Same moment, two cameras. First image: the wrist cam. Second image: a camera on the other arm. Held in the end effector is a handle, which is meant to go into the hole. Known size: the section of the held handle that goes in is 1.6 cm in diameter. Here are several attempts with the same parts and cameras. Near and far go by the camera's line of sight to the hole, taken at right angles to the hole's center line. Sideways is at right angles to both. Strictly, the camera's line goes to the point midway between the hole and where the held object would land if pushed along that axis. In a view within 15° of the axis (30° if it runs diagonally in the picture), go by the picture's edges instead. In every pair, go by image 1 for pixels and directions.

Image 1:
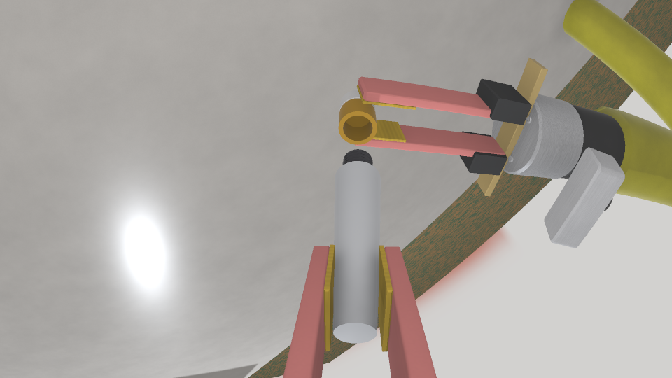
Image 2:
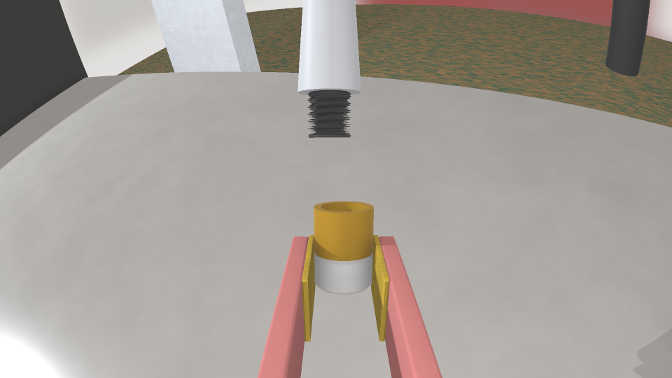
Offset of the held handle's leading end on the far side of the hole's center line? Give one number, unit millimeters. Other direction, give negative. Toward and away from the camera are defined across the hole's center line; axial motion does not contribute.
5

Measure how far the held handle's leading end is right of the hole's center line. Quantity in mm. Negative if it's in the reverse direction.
0

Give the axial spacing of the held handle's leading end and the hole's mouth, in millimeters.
25

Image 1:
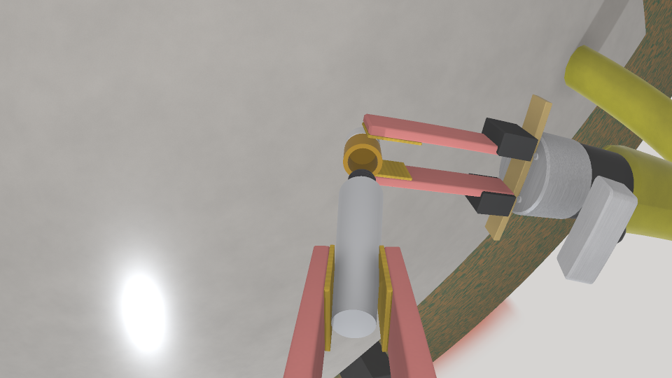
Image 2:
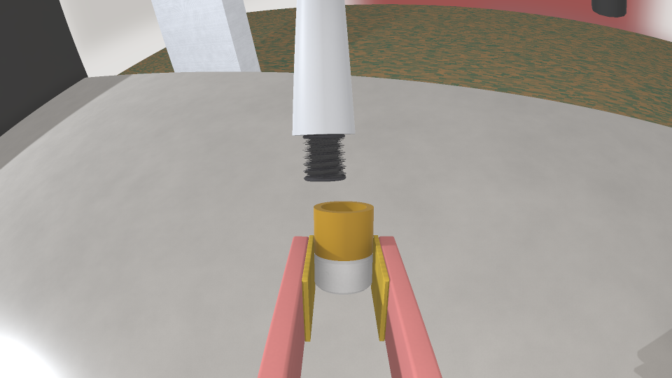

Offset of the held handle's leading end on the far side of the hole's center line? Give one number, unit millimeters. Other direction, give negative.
7

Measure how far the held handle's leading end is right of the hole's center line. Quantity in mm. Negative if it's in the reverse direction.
-1

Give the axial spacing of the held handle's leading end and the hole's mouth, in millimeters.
10

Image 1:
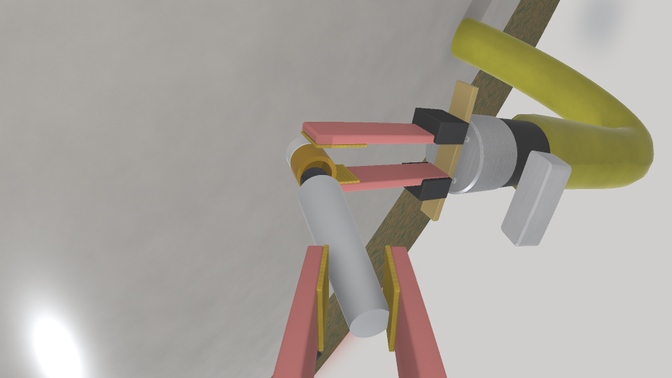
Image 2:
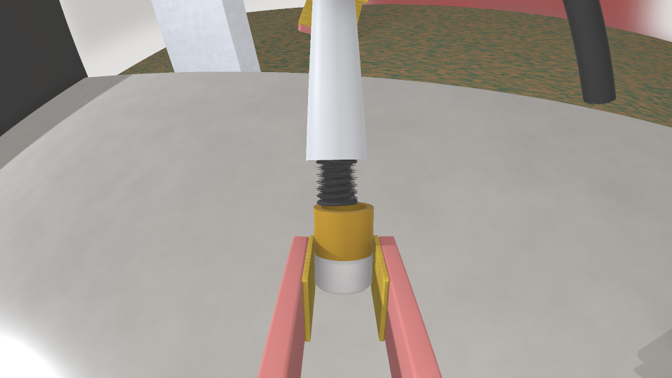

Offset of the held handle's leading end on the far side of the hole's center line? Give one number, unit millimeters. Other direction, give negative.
1

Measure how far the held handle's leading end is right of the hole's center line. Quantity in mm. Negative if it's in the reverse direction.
-3

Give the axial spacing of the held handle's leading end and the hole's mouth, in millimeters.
1

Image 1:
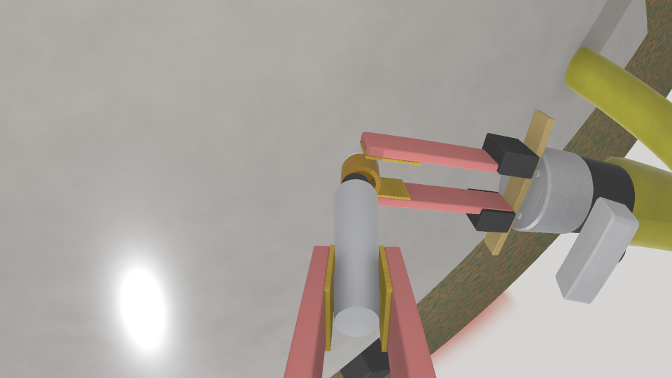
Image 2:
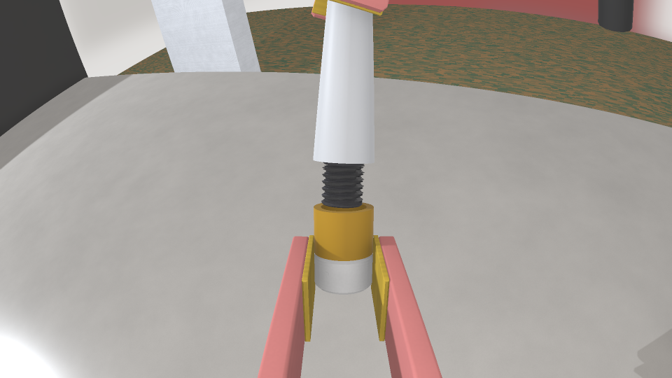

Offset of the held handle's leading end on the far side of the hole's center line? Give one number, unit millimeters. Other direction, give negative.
0

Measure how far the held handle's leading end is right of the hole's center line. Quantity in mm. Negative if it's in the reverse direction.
-3

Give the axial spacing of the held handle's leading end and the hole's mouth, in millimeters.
0
